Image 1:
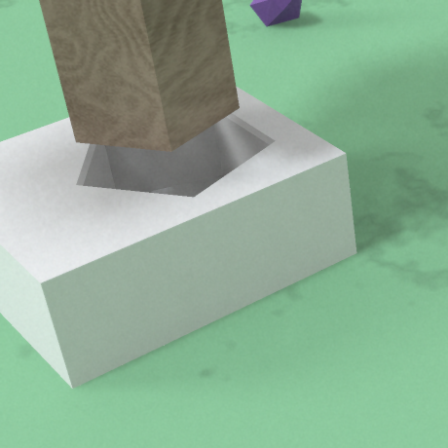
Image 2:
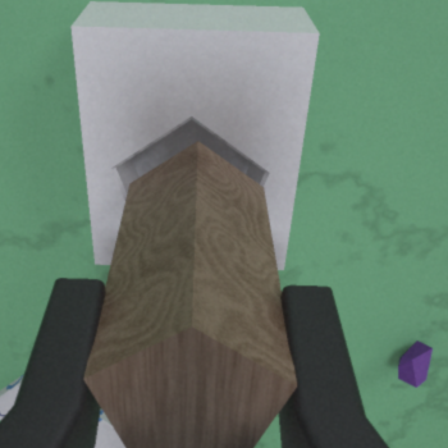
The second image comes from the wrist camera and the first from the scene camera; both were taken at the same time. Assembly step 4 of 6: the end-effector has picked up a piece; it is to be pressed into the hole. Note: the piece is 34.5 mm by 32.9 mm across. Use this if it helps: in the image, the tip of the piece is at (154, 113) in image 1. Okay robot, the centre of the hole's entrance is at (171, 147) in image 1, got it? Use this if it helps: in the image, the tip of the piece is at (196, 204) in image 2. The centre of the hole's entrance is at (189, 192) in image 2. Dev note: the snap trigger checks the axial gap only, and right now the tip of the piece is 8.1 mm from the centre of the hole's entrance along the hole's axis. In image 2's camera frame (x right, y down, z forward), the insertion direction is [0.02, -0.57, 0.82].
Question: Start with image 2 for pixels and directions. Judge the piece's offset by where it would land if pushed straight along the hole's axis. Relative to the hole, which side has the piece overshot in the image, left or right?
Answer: Right

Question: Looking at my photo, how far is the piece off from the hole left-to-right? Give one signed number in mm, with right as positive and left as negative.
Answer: +1.8 mm

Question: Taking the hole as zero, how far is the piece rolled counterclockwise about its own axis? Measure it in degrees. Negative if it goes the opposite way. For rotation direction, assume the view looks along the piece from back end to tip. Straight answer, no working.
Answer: 0.0

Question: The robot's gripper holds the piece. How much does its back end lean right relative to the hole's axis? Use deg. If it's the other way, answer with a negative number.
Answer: -0.1

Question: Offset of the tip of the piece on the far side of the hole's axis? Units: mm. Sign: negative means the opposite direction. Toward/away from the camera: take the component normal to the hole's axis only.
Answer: -1.5

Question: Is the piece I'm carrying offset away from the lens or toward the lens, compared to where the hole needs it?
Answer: It's offset toward the lens.
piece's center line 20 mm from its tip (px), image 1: (135, 24)
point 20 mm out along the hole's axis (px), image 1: (153, 62)
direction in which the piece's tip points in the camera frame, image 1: [0.03, 0.78, 0.62]
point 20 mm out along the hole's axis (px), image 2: (187, 234)
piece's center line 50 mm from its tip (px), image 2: (191, 344)
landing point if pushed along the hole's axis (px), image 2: (196, 188)
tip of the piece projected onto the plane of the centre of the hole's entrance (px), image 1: (161, 147)
